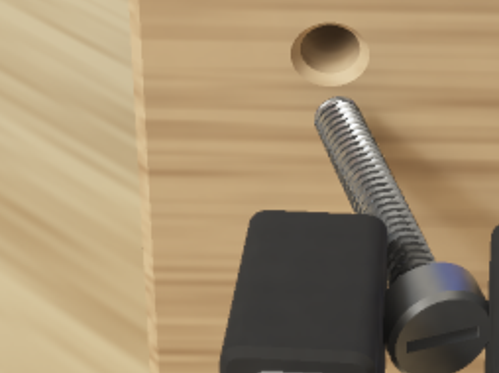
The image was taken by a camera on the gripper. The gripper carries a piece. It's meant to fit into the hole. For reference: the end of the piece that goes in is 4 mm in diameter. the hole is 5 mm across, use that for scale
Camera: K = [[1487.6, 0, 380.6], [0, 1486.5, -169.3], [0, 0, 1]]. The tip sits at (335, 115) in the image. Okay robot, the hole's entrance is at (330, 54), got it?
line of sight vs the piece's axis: 38°
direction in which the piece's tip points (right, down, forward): [-0.30, -0.40, 0.87]
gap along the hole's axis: 0.002 m
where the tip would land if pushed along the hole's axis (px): (336, 102)
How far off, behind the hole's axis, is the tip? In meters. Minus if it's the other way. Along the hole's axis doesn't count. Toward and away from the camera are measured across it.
0.005
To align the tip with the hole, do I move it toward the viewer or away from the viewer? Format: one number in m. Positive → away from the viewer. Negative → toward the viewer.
-0.005
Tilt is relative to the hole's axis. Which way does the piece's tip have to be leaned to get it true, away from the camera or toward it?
Toward
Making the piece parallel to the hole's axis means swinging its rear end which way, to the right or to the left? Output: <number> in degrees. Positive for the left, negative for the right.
16
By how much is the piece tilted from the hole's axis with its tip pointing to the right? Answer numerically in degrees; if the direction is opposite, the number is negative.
-16
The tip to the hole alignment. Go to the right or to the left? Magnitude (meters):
left, 0.001 m
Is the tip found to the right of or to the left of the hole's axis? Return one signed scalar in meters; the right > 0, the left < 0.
0.001
